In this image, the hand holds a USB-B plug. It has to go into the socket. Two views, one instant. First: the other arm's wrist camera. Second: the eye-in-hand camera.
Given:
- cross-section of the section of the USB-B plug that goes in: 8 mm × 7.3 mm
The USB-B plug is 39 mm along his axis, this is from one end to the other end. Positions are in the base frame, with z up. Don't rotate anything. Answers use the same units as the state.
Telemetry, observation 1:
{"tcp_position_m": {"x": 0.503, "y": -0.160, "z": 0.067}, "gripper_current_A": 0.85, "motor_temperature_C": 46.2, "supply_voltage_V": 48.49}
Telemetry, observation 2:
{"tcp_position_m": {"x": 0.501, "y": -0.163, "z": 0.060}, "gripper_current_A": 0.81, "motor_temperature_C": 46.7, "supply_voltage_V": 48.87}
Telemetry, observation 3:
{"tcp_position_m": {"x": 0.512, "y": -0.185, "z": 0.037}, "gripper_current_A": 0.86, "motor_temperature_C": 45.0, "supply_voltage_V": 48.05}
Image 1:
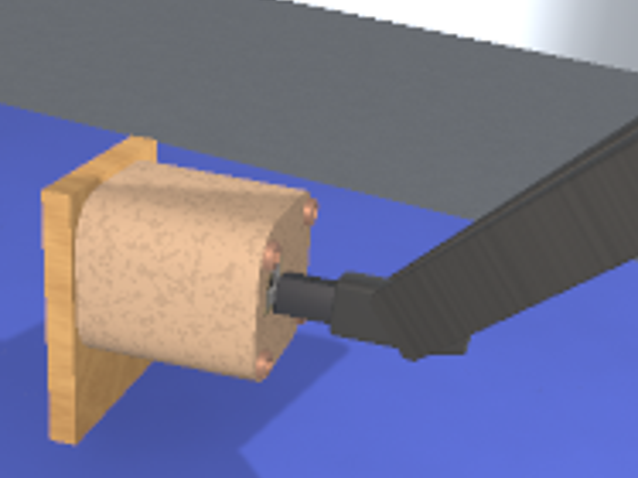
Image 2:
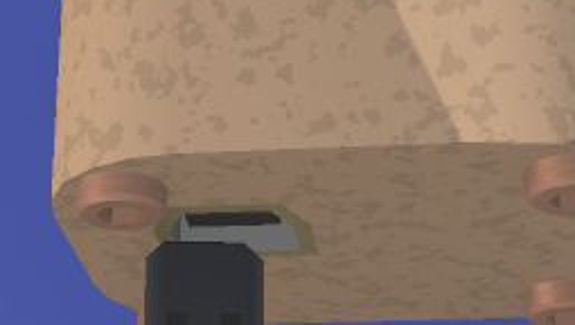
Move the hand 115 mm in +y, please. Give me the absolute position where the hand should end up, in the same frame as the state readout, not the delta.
{"x": 0.512, "y": -0.070, "z": 0.037}
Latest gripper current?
0.86 A
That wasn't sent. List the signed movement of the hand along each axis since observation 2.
{"x": 0.011, "y": -0.022, "z": -0.023}
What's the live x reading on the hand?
0.512 m
